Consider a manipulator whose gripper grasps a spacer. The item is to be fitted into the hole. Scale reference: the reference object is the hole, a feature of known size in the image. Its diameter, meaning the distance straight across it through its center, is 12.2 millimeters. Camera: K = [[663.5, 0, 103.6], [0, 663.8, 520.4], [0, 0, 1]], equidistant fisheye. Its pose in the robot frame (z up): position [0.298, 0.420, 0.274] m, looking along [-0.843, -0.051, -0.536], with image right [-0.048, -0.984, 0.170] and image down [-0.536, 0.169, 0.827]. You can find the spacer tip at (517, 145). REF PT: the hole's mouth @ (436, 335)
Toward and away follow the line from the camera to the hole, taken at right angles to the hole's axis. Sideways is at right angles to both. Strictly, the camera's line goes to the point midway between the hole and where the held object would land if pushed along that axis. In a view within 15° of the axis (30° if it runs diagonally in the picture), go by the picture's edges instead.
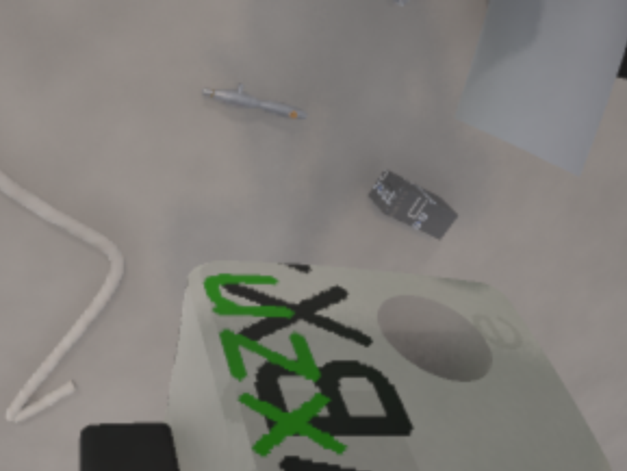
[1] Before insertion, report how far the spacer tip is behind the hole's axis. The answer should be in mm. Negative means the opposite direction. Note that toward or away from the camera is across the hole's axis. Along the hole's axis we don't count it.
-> 1.7

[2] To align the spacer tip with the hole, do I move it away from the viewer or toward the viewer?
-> toward
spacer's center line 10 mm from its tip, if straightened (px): (558, 38)

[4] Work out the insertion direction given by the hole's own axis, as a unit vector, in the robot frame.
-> [-1.00, 0.09, 0.00]

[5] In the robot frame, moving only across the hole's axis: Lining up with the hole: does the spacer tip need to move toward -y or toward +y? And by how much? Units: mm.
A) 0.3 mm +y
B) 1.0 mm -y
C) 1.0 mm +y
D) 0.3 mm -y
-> C

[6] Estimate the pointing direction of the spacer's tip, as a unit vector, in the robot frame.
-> [-0.95, 0.24, 0.20]
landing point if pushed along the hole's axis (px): (437, 325)
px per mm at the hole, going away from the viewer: 5.5
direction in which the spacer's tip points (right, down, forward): [-0.15, 0.71, 0.68]
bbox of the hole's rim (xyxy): [377, 295, 491, 381]
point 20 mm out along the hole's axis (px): (518, 152)
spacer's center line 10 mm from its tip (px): (553, 37)

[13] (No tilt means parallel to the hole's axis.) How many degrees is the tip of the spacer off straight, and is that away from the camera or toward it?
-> 14°, toward the camera

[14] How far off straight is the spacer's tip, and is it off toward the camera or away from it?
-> 14°, toward the camera
